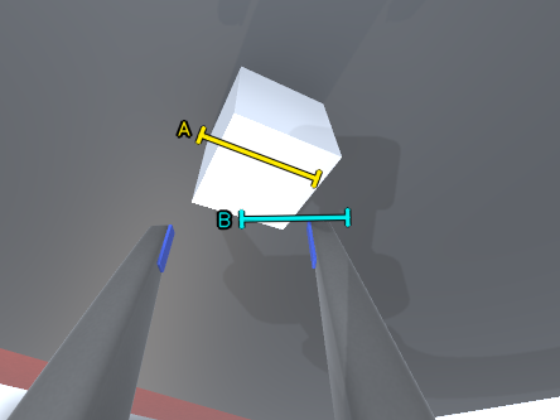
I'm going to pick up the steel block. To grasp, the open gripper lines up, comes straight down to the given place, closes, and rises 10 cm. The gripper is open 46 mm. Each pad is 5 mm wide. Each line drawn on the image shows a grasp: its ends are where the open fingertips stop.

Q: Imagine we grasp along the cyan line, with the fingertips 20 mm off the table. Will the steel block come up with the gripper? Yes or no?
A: No
